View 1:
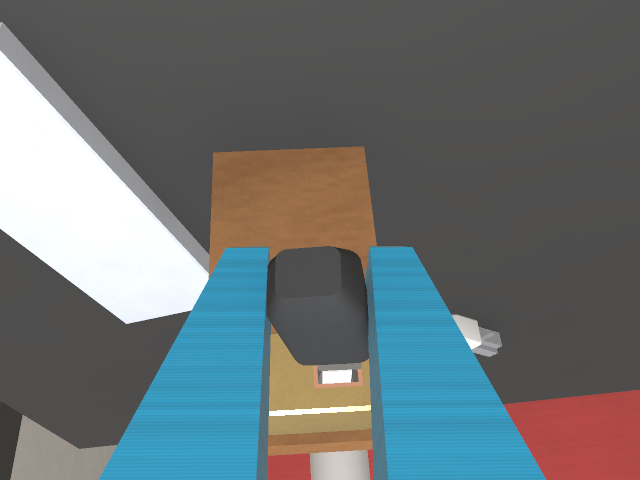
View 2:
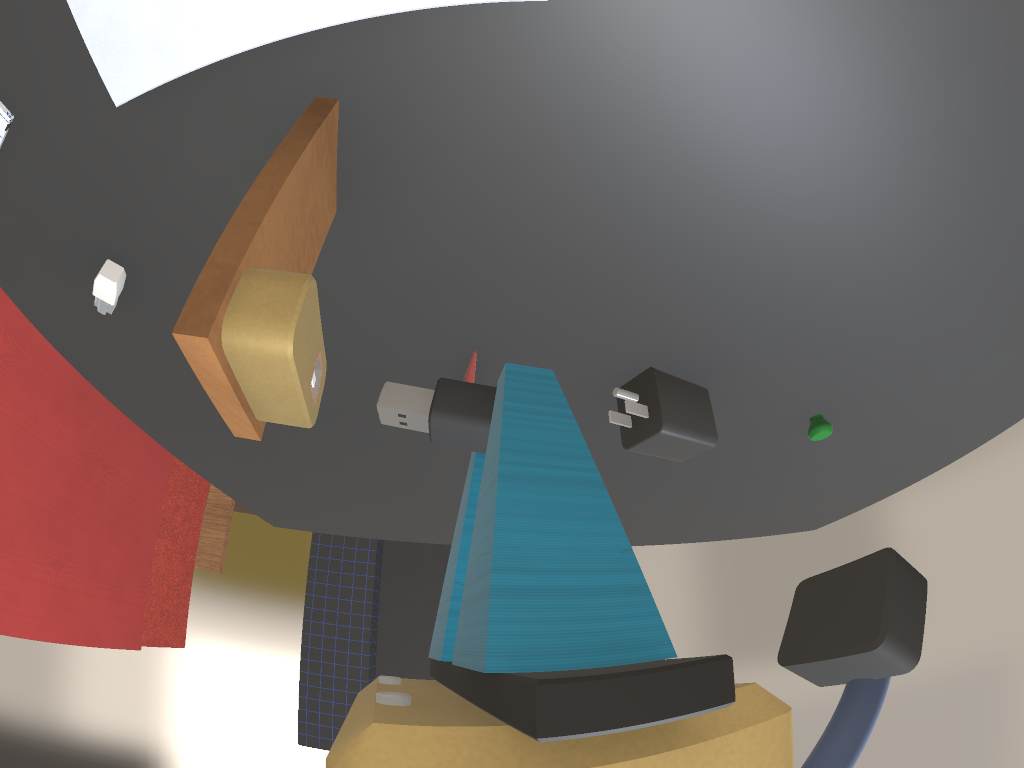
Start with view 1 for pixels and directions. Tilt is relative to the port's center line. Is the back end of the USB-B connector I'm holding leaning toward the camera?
Yes.
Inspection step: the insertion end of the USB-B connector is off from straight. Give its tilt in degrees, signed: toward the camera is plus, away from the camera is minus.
-9°
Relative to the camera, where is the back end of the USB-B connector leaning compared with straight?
Toward the camera
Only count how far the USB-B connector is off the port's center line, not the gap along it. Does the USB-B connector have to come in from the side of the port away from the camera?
No
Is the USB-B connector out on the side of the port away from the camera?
No
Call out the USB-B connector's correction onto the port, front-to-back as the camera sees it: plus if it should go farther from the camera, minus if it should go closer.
+4 mm
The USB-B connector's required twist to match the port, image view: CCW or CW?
CCW
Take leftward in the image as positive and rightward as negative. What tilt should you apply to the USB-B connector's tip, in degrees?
7°
